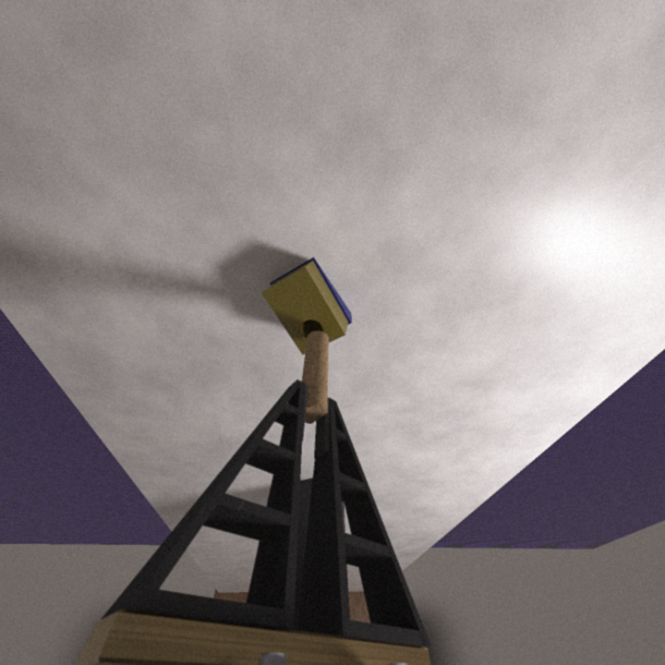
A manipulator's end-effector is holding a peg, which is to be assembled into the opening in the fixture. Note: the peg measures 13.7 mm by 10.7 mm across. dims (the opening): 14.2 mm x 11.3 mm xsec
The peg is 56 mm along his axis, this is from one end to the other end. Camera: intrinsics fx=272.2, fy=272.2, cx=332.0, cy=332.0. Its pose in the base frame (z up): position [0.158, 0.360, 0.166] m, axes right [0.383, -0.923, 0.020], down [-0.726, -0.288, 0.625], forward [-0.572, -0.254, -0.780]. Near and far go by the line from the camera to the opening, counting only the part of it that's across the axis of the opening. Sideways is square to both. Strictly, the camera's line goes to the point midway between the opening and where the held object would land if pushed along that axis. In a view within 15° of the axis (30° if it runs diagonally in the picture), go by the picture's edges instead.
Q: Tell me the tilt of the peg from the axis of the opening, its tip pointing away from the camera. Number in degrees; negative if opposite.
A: -8

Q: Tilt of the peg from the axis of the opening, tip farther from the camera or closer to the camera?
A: Closer

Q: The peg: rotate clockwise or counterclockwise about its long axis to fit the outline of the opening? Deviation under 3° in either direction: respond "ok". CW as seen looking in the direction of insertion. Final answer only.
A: Clockwise

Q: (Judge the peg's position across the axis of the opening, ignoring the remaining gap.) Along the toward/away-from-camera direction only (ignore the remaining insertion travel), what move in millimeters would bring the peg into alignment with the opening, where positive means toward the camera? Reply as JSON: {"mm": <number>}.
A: {"mm": 1.3}

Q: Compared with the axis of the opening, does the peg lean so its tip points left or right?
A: Left

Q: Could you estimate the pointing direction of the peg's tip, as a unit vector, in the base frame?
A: [-0.03, -0.03, -1.00]

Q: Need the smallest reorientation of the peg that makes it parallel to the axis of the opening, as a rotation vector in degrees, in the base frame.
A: [-12, 8, 0]

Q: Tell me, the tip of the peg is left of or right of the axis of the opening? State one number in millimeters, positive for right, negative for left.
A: 6.1

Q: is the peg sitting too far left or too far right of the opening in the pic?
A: too far right

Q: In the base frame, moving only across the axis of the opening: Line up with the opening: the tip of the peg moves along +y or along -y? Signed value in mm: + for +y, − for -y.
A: 5.9

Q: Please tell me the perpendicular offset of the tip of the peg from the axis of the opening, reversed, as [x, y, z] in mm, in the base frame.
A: [1.2, 5.9, -1.6]

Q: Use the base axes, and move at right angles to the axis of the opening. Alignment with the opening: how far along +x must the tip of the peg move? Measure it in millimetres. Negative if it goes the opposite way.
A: 1.2
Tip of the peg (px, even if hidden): (318, 339)
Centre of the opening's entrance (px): (311, 330)
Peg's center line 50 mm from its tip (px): (313, 405)
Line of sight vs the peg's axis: 38°
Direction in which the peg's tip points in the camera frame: [0.00, -0.59, 0.80]
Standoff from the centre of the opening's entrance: 4.6 mm
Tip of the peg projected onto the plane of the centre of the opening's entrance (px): (319, 336)
